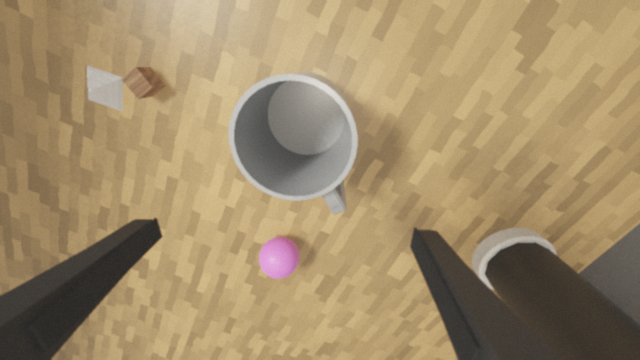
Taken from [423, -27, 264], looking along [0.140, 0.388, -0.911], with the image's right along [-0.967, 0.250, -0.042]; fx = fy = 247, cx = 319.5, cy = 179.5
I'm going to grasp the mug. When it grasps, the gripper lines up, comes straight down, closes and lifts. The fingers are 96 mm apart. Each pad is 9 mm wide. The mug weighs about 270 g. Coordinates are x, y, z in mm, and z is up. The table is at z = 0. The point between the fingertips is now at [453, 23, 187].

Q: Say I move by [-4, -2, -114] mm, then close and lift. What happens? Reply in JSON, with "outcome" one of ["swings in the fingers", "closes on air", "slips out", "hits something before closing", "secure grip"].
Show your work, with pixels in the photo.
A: Open fingertips: [253, 141] and [373, 144]
Their height above the table: 73 mm
Way in: a finger hits the mug at [239, 157].
Answer: {"outcome": "hits something before closing"}

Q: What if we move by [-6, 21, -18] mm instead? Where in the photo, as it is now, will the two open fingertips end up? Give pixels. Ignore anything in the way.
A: [216, 239] and [418, 248]

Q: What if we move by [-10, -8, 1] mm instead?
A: [172, 206] and [439, 215]

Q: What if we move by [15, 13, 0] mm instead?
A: [145, 259] and [378, 269]

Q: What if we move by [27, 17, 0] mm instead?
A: [123, 271] and [348, 281]

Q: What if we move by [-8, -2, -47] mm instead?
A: [224, 171] and [399, 177]

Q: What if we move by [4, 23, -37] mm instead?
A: [215, 223] and [388, 230]

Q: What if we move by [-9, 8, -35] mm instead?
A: [224, 197] and [409, 203]

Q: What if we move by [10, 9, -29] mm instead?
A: [187, 212] and [375, 219]
